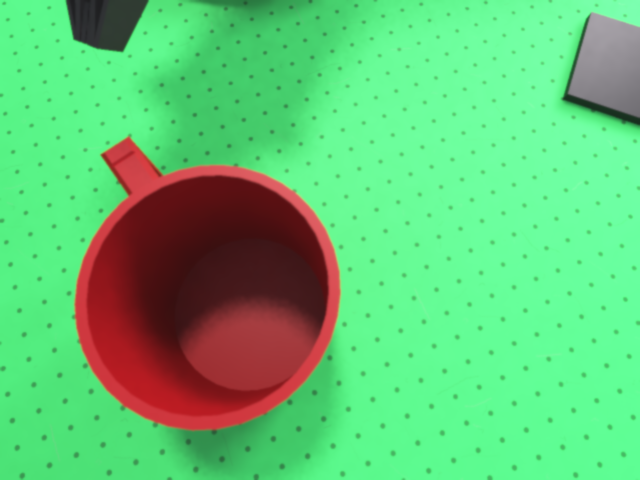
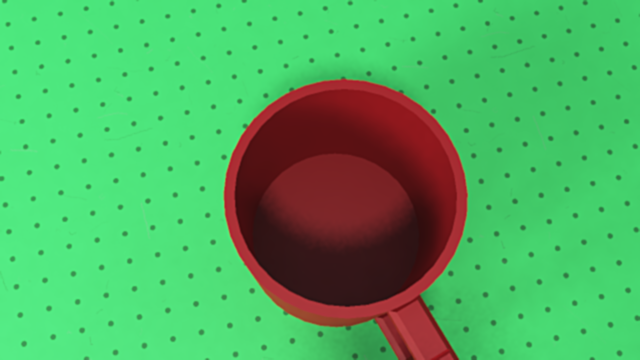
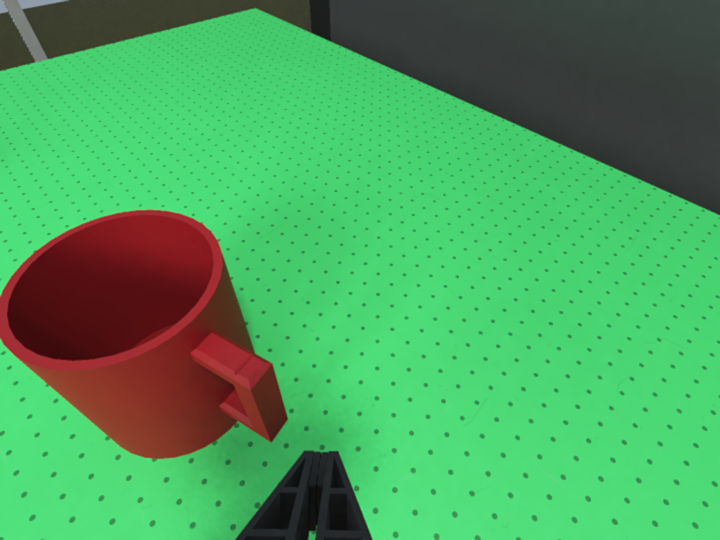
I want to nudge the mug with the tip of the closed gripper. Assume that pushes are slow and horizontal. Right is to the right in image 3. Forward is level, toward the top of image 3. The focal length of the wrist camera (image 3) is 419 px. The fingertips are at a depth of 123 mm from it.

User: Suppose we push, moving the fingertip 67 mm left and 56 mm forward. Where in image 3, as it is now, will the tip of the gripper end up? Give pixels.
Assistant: (154, 315)

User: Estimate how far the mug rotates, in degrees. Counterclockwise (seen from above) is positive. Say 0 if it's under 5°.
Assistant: 0

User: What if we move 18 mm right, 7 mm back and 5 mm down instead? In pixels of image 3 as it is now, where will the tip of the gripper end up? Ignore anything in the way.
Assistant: (380, 504)

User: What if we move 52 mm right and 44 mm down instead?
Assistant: (468, 509)
